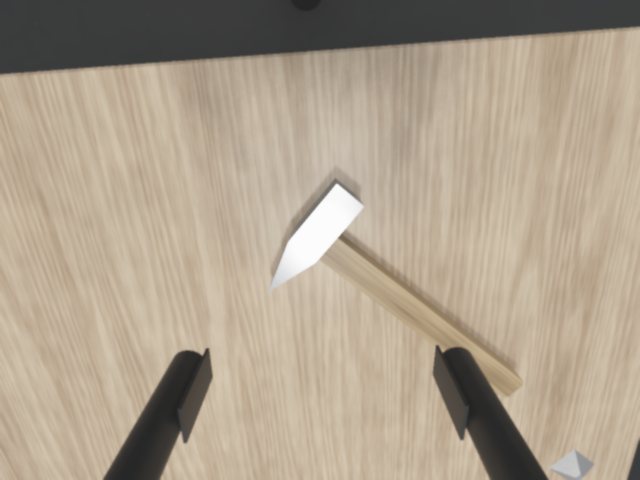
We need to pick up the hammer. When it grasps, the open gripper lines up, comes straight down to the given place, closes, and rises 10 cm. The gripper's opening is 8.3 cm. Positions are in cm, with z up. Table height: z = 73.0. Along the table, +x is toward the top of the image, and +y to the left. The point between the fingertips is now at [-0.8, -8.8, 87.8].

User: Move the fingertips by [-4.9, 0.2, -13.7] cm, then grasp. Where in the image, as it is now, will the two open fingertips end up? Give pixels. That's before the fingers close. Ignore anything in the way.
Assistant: [264, 299] and [372, 297]

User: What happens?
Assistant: A finger hits the hammer on the way in.
